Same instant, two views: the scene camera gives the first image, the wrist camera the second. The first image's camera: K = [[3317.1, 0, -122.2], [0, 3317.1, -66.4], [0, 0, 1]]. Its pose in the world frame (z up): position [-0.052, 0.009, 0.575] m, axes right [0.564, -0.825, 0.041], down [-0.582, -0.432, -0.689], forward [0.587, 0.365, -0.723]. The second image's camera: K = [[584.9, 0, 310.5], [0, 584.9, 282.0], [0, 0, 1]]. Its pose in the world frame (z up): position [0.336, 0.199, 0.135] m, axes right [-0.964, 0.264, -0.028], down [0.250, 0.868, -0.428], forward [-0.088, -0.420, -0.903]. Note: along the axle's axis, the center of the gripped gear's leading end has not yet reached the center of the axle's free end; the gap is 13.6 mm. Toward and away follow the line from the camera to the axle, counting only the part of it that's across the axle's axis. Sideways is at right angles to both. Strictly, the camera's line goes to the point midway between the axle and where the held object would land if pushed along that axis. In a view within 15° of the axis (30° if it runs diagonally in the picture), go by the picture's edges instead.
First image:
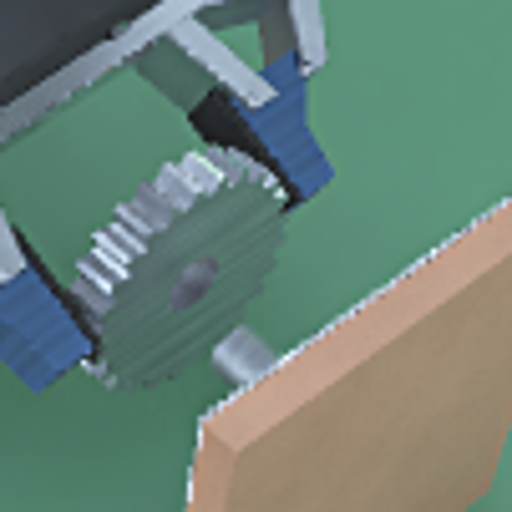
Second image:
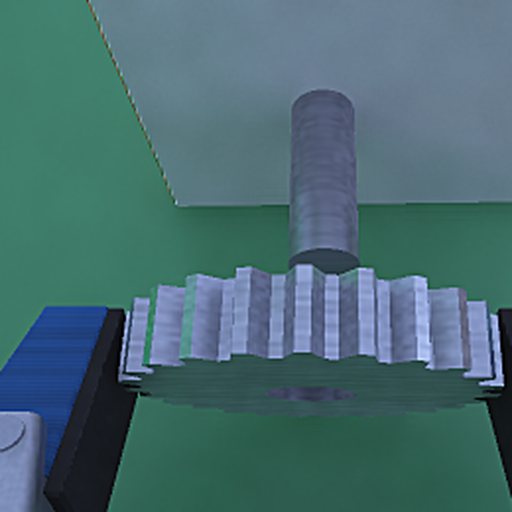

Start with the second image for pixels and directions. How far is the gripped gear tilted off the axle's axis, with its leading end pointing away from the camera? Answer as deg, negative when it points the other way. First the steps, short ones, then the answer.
If it were straight, the gripped gear would be seen about 69° from end-on
It's seen about 75° from end-on
Its tail end leans 75 - 69 = 6° away from the camera, so its leading end points toward the camera
Answer: -6
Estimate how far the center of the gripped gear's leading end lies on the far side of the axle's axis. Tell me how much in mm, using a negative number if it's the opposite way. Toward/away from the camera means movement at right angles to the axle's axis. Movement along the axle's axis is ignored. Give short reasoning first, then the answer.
The second image: leading end at [311, 330], axle at [323, 265]
The first image: leading end at [193, 284], axle at [231, 347]
Let g be the gap along the axis, d the offset away from the second image's camera, and s the offset to the right in the second image
s ≈ -1.9 mm
In the second image it looks 9.8 mm out along the axis: 0.89 g + 0.45 d + 0.01 s = 9.8
In the first image it looks 13.9 mm out along the axis: 0.93 g - 0.31 d + 0.18 s = 13.9
Solving: g = 13.6 mm, d = -5.1 mm
Answer: -5.1
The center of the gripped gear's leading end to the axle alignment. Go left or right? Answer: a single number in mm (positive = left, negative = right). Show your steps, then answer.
Leading end at [311, 330], axle at [323, 265]
Gap along the axis ≈ 13.6 mm
Pushed straight on, it lands at [312, 251]
Its miss has a component of 11.8 px left
Scale that way ≈ 6.08 px/mm
Offset = 11.8 / 6.08 = 1.9 mm
Answer: -1.9
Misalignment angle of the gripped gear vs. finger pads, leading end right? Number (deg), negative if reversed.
1
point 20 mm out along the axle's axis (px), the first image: [161, 284]
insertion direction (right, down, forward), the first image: [0.65, 0.57, -0.51]
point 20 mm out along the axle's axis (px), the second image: [324, 381]
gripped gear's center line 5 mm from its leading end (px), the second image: [311, 363]
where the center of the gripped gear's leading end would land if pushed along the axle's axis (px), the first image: [241, 327]
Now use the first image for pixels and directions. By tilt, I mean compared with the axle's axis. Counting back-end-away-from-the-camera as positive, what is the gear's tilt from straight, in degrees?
5 degrees
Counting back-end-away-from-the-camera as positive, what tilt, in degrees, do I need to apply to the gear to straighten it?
-5 degrees
